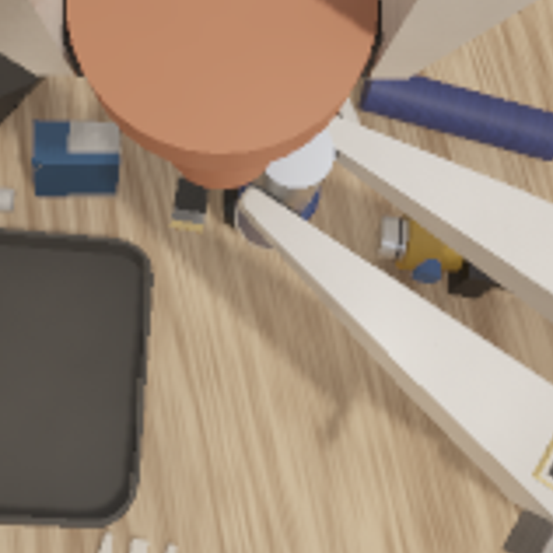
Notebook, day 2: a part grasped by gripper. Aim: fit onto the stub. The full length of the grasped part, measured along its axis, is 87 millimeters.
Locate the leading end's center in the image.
[221, 131]

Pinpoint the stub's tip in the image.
[296, 151]

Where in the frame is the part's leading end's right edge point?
[280, 131]

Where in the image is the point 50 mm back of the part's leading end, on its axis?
[221, 72]

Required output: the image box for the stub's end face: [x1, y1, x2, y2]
[259, 115, 334, 187]

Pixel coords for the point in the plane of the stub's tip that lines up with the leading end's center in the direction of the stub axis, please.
[220, 148]

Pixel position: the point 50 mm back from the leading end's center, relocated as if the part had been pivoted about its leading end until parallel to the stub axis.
[226, 62]

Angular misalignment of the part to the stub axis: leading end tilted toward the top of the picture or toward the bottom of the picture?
Up

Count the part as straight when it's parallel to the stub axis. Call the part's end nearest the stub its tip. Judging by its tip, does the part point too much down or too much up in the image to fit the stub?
up

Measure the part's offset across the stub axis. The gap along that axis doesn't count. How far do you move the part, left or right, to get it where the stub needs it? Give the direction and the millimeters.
19 mm right

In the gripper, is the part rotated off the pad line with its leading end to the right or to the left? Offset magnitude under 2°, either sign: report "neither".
neither
